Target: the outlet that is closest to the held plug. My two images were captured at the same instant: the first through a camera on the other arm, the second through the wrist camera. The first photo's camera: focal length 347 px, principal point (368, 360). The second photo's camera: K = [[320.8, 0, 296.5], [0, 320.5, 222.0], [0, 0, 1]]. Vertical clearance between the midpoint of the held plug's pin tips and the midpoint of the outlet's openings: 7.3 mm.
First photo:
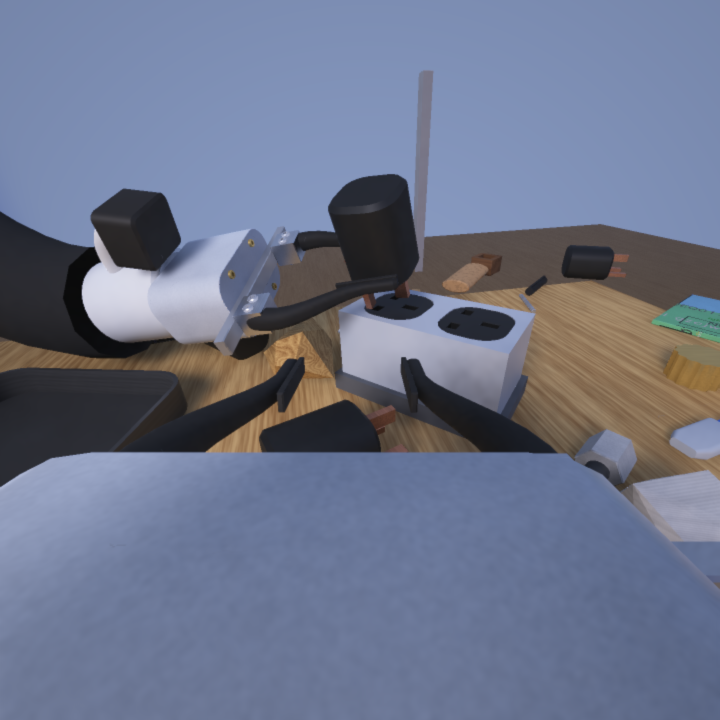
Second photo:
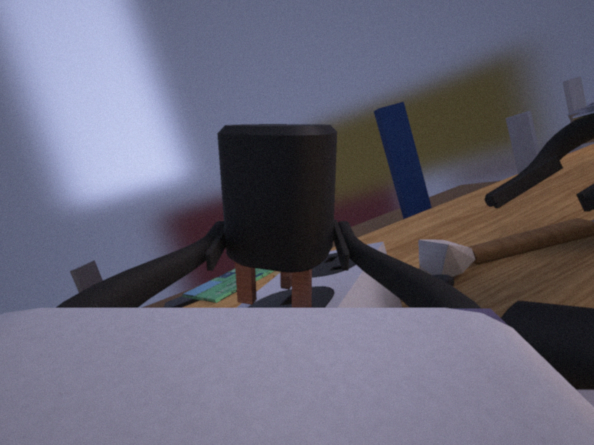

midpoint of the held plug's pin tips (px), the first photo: (391, 295)
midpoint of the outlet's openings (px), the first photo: (399, 305)
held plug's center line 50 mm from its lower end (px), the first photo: (373, 219)
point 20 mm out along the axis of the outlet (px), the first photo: (400, 274)
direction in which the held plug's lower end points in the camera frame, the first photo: [0.24, 0.66, 0.71]
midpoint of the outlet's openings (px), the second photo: (282, 307)
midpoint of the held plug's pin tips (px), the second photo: (282, 293)
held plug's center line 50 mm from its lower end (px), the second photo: (280, 170)
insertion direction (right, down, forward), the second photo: [0.30, 0.95, 0.12]
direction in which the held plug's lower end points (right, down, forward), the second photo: [0.00, 0.95, 0.31]
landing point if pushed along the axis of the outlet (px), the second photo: (287, 310)
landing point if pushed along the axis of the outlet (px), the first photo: (391, 306)
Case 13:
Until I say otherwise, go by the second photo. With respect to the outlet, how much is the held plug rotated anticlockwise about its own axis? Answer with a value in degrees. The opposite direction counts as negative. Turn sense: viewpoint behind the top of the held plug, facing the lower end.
9
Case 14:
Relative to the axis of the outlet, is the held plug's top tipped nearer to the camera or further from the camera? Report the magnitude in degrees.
nearer, 14°
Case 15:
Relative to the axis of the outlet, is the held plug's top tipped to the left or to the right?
right
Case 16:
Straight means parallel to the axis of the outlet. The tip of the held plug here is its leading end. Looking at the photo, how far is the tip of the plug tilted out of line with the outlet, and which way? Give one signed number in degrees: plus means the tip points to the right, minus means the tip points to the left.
-15°
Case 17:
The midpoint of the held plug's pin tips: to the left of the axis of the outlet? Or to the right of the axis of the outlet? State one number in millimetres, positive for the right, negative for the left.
1.8
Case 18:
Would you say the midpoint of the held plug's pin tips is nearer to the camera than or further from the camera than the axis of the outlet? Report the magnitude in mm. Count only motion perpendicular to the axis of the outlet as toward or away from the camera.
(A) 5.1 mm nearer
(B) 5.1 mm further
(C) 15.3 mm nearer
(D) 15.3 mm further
A
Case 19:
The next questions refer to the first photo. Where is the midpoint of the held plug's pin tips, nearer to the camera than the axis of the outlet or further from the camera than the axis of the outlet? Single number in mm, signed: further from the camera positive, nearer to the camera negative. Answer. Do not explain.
-2.4
